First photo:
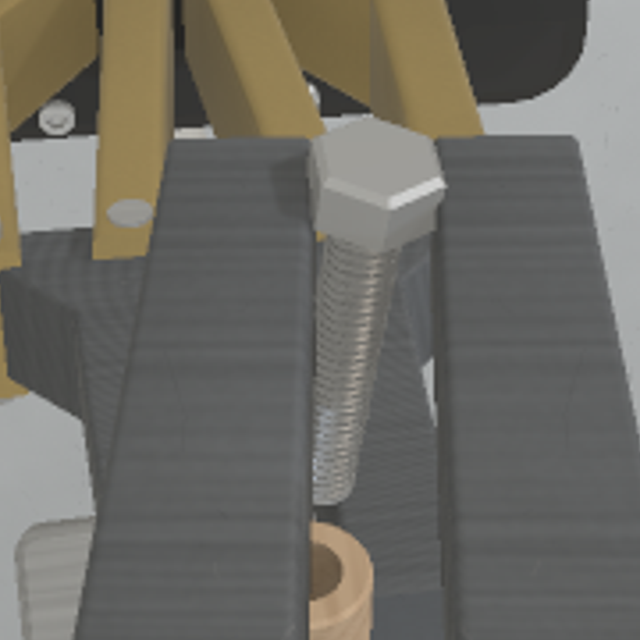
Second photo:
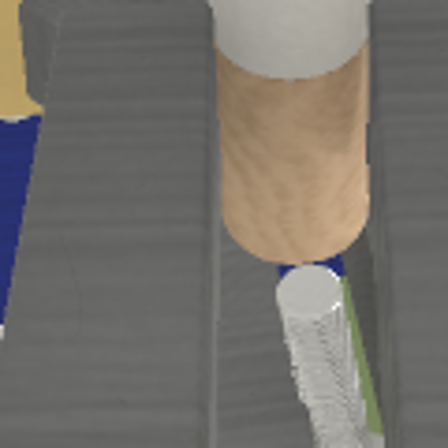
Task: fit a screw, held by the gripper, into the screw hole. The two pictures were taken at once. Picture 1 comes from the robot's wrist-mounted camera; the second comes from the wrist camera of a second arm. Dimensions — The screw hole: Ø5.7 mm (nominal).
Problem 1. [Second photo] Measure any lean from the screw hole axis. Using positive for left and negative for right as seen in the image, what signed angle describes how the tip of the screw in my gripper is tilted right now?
6°
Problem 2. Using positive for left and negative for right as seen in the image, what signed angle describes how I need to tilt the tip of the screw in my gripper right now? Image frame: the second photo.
-6°
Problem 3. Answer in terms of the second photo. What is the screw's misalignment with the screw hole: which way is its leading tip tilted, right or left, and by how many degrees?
Left, 6 degrees
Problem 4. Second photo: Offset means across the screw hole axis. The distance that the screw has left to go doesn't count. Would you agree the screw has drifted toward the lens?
No
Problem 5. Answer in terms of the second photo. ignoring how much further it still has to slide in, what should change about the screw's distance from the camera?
make it closer
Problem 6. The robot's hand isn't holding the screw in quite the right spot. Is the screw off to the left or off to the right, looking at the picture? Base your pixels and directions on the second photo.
It's off to the right.
